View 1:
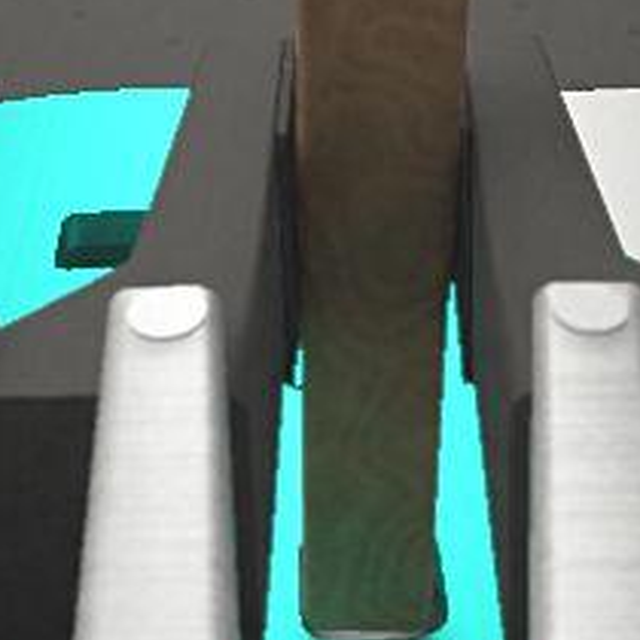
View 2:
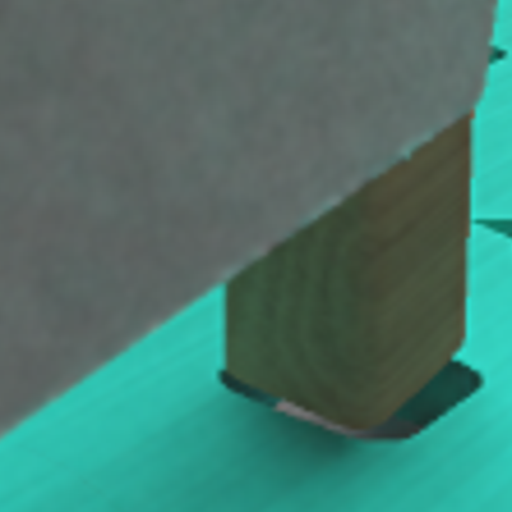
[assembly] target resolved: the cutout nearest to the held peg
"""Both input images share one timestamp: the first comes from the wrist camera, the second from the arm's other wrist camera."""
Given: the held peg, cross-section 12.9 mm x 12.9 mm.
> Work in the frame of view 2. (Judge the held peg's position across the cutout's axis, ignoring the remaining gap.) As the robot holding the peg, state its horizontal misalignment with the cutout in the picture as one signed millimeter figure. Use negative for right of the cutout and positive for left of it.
+0.7 mm
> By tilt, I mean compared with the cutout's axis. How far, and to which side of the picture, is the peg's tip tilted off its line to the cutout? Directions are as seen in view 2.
6° to the right
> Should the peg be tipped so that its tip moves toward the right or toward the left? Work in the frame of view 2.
Its tip should move toward the left.
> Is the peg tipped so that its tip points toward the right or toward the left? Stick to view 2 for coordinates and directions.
Its tip points toward the right.
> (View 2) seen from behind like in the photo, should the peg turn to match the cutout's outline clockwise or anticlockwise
anticlockwise
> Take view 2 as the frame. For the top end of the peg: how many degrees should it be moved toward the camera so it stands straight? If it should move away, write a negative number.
-13°
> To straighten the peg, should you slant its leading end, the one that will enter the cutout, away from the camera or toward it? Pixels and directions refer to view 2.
toward
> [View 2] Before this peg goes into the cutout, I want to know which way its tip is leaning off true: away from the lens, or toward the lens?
Away from the lens
